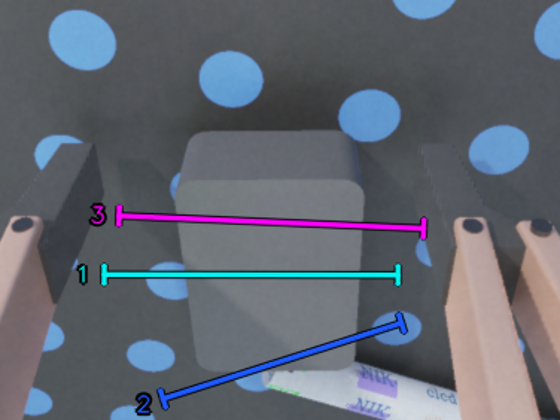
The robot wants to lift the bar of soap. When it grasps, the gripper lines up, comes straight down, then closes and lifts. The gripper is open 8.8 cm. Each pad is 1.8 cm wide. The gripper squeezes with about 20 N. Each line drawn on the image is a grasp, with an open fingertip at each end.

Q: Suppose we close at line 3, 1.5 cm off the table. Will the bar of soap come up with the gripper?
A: Yes.
